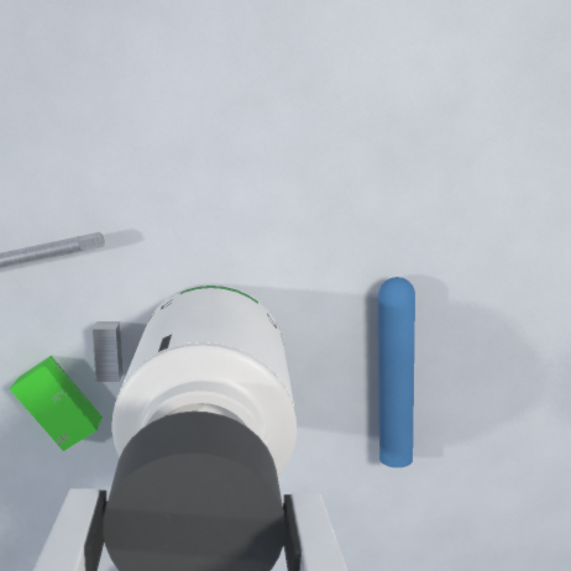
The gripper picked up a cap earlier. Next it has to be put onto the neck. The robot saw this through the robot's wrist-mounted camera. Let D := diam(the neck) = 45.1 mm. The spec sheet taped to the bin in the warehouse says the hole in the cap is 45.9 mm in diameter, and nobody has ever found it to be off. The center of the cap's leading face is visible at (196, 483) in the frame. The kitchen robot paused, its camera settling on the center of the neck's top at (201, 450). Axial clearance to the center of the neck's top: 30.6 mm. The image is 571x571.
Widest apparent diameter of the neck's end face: 124 px
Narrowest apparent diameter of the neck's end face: 107 px
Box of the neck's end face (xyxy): [140, 394, 263, 502]
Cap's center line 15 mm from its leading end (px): (195, 513)
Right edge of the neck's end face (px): (263, 457)
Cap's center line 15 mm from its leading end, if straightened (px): (193, 513)
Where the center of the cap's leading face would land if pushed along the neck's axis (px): (202, 433)
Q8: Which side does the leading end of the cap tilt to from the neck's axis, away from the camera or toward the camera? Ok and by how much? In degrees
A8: 0°
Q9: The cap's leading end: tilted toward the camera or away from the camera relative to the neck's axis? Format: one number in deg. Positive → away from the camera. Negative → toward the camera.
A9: 0
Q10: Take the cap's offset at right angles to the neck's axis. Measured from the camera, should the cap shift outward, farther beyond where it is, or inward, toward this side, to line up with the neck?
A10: Outward
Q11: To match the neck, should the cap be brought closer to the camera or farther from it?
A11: Farther
